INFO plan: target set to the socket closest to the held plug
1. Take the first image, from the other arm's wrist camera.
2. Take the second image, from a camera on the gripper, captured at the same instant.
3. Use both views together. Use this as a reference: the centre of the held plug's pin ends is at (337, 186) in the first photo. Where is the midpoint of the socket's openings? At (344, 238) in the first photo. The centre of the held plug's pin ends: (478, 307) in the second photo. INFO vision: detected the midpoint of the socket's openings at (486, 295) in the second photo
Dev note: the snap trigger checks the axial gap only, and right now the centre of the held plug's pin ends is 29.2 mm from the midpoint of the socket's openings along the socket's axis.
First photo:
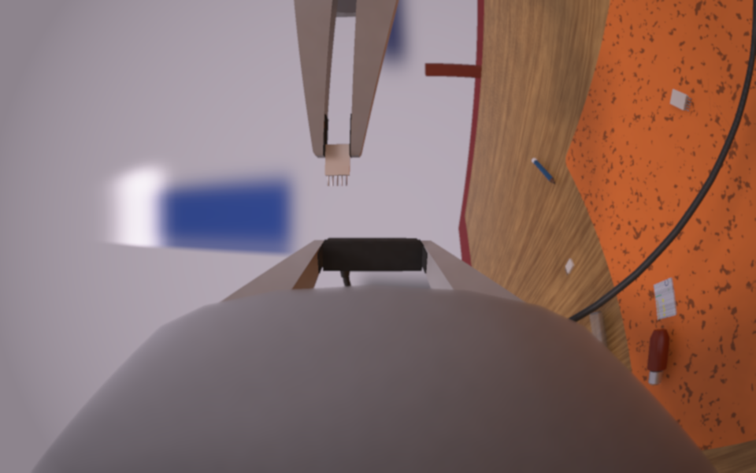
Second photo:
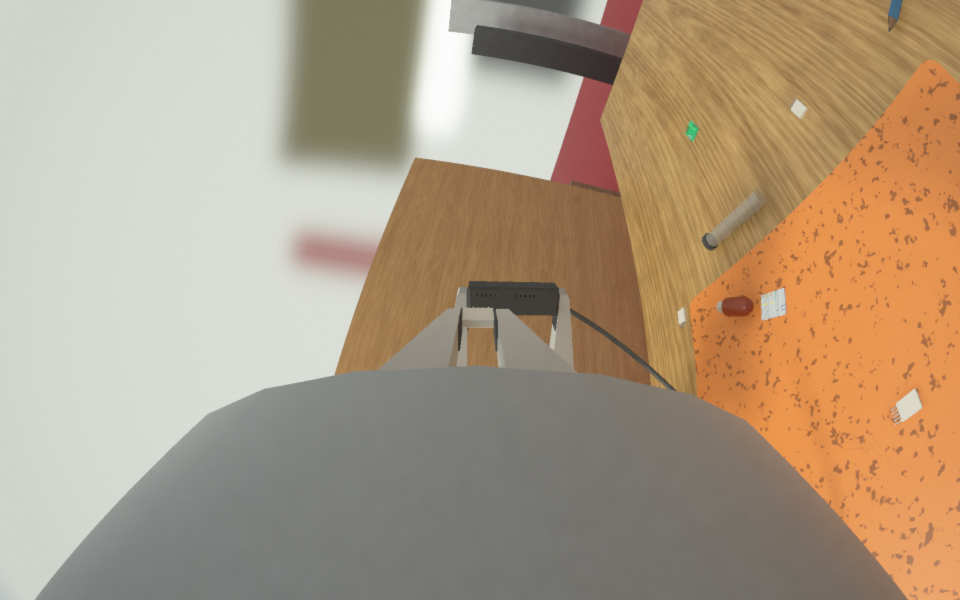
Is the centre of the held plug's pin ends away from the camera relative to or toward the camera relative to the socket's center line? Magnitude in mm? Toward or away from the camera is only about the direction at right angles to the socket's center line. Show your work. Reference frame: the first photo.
The first photo: tip at (337, 186), socket at (344, 238)
The second photo: tip at (478, 307), socket at (486, 295)
Let g be the gap along the axis, d the offset away from the first photo's camera, and s the offset to the right in the first photo
s ≈ -4.1 mm
In the first photo it looks 29.2 mm out along the axis: 0.99 g + 0.11 d = 29.2
In the second photo it looks 5.8 mm out along the axis: 0.26 g - 0.96 d - 0.06 s = 5.8
Solving: g = 29.3 mm, d = 2.1 mm
=> Away, 2.1 mm
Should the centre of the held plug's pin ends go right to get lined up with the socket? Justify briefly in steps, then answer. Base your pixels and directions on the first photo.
Tip at (337, 186), socket at (344, 238)
Gap along the axis ≈ 29.2 mm
Pushed straight in, it lands at (337, 238)
Its miss has a component of 7.4 px left
Scale that way ≈ 1.78 px/mm
Offset = 7.4 / 1.78 = 4.2 mm
=> Yes
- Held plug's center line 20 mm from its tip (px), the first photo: (337, 151)
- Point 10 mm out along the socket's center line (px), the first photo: (344, 220)
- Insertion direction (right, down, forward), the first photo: [0.00, 0.99, 0.10]
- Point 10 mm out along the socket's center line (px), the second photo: (486, 300)
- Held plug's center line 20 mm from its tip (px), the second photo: (478, 320)
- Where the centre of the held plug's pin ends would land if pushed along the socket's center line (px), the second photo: (479, 292)
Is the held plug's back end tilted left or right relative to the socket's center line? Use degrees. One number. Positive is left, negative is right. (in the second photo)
-1
